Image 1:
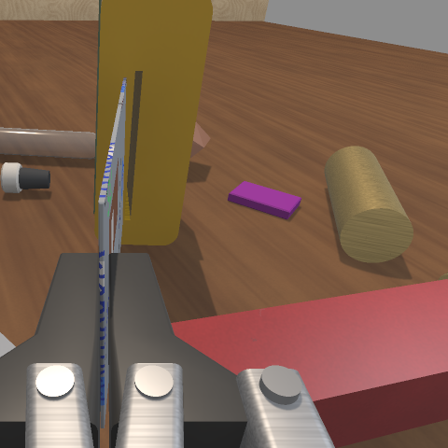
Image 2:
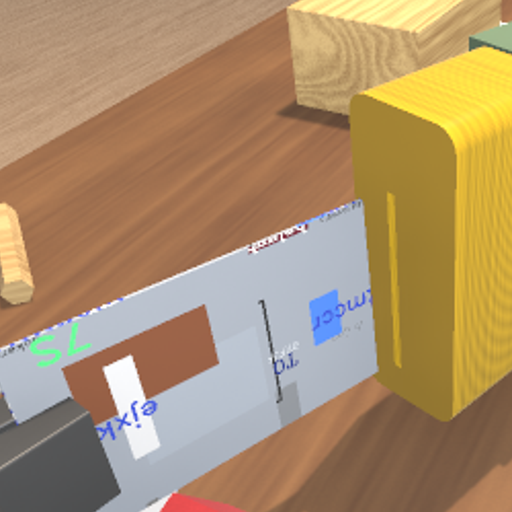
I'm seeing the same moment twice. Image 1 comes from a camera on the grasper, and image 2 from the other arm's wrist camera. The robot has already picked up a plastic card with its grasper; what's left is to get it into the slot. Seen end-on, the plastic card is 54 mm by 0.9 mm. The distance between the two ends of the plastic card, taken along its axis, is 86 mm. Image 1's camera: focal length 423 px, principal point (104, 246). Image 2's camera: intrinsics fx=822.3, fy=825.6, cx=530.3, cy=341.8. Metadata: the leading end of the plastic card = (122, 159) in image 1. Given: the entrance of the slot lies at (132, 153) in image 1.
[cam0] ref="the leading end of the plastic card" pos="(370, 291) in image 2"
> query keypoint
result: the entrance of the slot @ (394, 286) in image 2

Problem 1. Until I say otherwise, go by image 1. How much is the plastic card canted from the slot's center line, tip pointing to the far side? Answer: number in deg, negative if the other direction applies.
1
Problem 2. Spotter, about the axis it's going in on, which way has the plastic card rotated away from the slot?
Counterclockwise
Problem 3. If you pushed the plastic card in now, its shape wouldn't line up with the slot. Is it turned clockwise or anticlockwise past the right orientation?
It's turned anticlockwise past it.
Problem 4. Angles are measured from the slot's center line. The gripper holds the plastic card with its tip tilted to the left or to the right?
The tip is tilted to the right.
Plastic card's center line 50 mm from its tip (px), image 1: (114, 233)
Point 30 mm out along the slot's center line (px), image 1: (138, 189)
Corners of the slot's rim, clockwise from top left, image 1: (135, 70), (142, 71), (130, 220), (124, 220)
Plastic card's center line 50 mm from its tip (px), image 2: (197, 378)
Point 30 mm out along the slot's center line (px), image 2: (307, 339)
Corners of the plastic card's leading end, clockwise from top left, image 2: (361, 203), (363, 204), (378, 367), (375, 366)
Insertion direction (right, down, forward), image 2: [0.60, -0.47, 0.65]
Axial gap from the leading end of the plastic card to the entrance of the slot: 0.0054 m
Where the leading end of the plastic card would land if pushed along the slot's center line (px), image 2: (384, 282)
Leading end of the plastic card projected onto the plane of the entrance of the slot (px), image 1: (122, 153)
